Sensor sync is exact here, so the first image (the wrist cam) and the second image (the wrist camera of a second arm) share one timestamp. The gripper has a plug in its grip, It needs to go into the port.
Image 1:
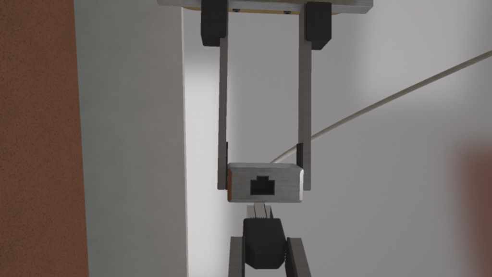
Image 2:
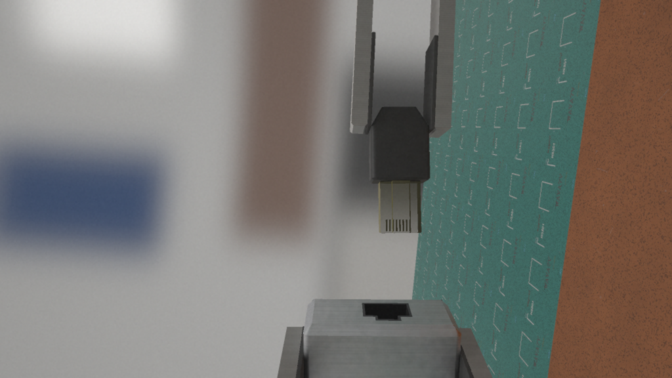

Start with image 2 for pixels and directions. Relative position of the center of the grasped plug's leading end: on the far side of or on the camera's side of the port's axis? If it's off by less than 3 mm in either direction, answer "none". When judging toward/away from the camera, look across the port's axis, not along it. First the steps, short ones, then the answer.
Image 2: tip at (399, 233), port at (386, 309)
Image 1: tip at (258, 210), port at (262, 187)
Let g be the gap along the axis, d the offset away from image 2's camera, and s the offset to the right in image 2
s ≈ 3.2 mm
In image 2 it looks 21.8 mm out along the axis: 0.9 g + 0.44 d - 0.01 s = 21.8
In image 1 it looks 8.9 mm out along the axis: 0.22 g + 0.79 d - 0.57 s = 8.9
Solving: g = 20.4 mm, d = 7.9 mm
Final answer: far side

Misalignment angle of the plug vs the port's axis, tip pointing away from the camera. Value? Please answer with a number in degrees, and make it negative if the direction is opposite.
-17

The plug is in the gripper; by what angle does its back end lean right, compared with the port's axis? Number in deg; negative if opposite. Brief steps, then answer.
Tip at (399, 233)
30 mm back along its center line: (398, 131)
If it were straight, that would be at (402, 129)
The difference has a component of 4.5 px left
At about 3.51 px/mm, that's 4.5 / 3.51 = 1.3 mm
Its back end leans asin(1.3 / 30) = 2° that way, so its tip points right
Final answer: -2
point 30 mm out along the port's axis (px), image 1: (269, 200)
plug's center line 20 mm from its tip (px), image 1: (262, 235)
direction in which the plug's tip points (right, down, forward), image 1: [-0.06, -0.34, 0.94]
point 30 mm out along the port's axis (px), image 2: (388, 207)
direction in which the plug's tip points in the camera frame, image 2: [0.00, 1.00, -0.10]
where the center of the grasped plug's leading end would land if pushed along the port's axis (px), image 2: (397, 298)
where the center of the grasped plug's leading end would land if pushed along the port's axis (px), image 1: (254, 201)
